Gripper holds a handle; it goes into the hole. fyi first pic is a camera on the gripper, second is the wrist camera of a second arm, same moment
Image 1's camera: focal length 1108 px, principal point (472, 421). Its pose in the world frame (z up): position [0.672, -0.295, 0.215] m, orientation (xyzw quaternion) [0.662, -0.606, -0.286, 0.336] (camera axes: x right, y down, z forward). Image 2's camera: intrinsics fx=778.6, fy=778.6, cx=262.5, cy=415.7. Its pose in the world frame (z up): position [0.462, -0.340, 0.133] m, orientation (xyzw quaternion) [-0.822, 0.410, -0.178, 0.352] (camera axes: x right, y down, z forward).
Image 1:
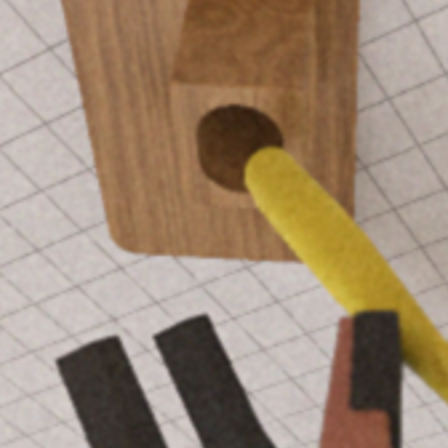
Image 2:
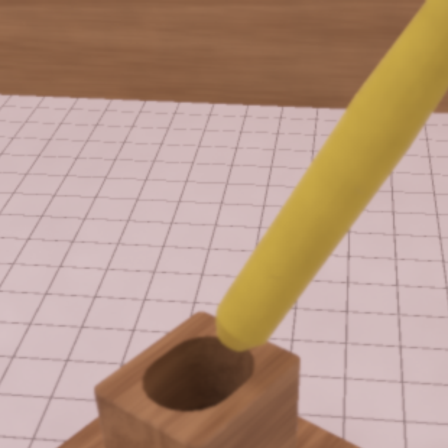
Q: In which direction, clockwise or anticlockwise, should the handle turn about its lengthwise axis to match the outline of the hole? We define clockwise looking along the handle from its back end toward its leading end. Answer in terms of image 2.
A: clockwise
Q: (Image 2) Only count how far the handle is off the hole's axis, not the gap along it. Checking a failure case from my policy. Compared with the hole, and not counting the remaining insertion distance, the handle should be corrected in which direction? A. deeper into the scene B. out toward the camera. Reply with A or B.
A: A
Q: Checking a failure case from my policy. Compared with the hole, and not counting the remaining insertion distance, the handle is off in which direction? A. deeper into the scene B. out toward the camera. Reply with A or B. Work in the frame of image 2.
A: B
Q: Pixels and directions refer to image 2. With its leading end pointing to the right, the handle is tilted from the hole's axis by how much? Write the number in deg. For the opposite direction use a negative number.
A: -30
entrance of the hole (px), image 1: (240, 150)
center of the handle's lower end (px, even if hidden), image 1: (269, 176)
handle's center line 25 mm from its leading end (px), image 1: (317, 230)
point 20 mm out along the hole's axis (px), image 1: (229, 224)
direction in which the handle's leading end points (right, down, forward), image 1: [-0.45, -0.52, 0.73]
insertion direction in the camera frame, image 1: [-0.03, -0.79, 0.61]
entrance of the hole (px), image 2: (199, 371)
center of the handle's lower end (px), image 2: (234, 333)
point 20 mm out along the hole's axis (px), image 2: (192, 271)
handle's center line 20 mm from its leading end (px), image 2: (301, 237)
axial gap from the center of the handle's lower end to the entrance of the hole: 9.5 mm
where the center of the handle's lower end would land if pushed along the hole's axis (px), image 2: (235, 378)
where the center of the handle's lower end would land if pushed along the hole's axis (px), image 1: (273, 142)
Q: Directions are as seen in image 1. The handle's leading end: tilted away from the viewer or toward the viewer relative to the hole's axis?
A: away
